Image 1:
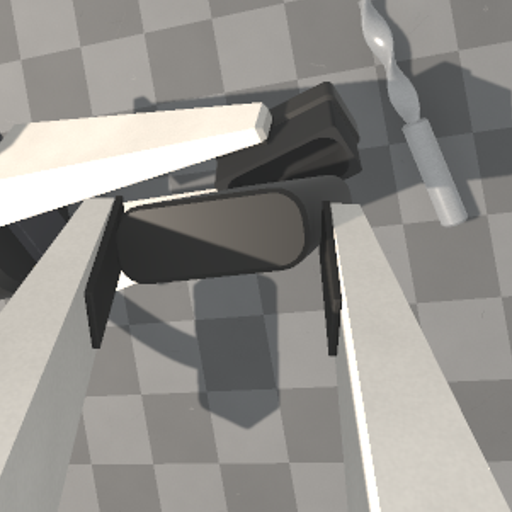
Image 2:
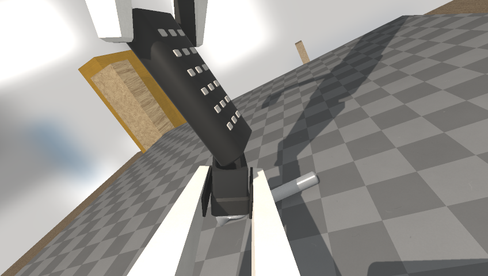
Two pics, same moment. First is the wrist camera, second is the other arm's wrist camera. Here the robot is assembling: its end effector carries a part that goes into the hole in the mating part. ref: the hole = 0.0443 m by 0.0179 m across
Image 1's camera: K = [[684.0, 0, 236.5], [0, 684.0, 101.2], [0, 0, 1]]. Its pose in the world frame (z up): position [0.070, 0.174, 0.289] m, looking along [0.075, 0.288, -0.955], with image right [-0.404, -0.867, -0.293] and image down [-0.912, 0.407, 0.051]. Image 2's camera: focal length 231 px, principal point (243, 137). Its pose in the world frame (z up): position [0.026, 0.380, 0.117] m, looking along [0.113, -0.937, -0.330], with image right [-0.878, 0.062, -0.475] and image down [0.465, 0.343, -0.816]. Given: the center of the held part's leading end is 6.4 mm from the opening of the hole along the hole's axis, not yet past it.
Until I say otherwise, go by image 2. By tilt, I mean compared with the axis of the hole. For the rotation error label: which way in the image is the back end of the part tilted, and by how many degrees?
Left, 34.7°

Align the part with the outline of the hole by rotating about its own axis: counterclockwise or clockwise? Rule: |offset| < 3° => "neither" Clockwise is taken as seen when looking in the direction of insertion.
counterclockwise

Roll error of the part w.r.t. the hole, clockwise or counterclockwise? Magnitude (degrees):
clockwise, 18.5°

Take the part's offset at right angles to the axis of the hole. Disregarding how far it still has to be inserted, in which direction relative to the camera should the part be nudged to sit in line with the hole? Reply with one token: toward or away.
away

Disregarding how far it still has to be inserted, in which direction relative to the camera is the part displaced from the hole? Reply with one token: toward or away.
toward

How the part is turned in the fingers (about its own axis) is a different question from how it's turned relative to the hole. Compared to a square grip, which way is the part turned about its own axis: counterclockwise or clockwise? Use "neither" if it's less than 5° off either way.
counterclockwise

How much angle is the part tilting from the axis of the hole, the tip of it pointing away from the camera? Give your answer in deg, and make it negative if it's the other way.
-3.8

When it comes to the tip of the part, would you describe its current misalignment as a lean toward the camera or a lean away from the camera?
Toward
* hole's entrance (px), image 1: (287, 177)
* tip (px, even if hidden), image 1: (287, 206)
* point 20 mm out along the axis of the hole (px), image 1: (288, 214)
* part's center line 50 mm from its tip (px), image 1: (253, 219)
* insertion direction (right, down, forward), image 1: [0.04, -0.48, 0.88]
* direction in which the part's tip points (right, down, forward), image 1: [0.26, 0.07, 0.96]
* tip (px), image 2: (238, 147)
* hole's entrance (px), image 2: (228, 154)
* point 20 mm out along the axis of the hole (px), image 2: (228, 126)
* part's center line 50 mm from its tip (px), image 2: (191, 82)
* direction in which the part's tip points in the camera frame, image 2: [0.56, 0.79, 0.24]
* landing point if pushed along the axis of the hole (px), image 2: (238, 156)
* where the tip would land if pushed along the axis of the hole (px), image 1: (287, 194)

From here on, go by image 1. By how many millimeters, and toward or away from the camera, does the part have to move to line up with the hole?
7.2 mm toward the camera.

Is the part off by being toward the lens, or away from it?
Away from the lens, 7.2 mm.
